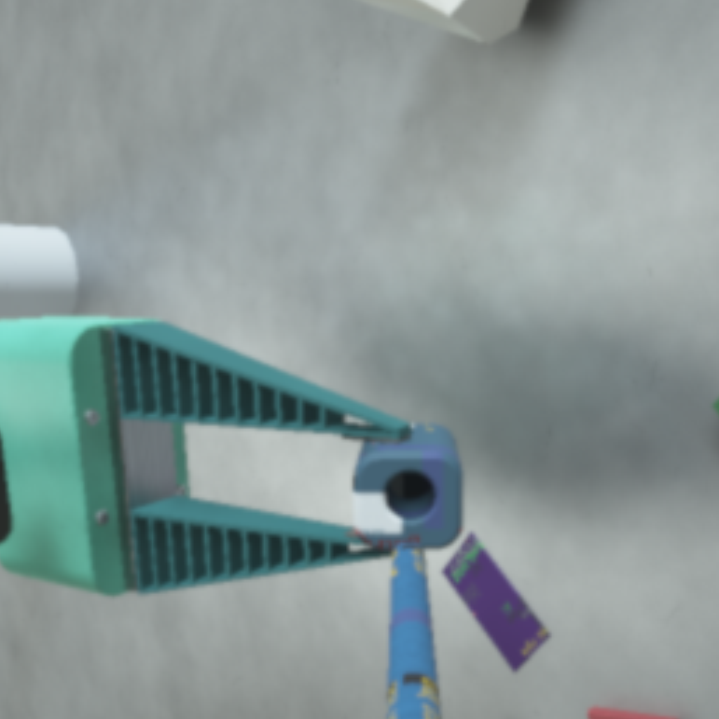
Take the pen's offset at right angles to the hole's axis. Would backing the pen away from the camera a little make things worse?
Yes
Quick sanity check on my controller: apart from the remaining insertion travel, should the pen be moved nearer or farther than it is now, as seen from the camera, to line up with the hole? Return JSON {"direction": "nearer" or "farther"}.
{"direction": "nearer"}
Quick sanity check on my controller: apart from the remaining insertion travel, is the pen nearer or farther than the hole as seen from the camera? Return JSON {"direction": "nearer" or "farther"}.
{"direction": "farther"}
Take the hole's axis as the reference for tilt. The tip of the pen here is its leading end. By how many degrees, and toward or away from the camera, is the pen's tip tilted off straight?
2 degrees, away from the camera.
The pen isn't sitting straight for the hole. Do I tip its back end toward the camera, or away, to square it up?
Away
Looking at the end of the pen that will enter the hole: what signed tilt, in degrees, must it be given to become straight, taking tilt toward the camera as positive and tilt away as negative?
2°
